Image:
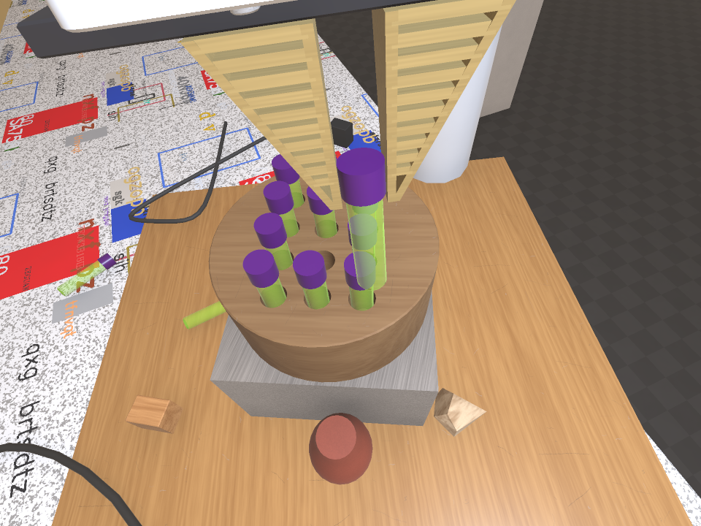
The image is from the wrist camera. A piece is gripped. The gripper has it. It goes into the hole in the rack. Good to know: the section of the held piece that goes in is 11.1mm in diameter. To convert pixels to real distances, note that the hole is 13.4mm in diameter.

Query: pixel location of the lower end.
(372, 279)

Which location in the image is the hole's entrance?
(322, 260)

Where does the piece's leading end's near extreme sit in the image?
(374, 290)

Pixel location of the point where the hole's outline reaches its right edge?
(335, 259)

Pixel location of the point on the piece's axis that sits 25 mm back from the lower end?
(367, 231)

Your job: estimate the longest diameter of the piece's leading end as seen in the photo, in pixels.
27

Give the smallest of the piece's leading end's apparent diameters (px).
21

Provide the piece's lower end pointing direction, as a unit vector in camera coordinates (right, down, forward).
[0.10, 0.66, 0.74]

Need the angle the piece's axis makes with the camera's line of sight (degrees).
39

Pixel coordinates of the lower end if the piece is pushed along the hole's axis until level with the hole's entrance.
(372, 324)

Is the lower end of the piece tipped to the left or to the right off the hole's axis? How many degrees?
2 degrees right

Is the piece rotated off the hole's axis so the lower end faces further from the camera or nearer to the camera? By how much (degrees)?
7 degrees nearer

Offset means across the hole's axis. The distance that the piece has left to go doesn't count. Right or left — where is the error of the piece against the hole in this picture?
Right

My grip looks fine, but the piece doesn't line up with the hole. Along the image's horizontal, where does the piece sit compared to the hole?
To the right of it.

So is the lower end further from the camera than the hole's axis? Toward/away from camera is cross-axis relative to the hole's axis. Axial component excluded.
No

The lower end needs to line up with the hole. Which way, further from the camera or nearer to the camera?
Further
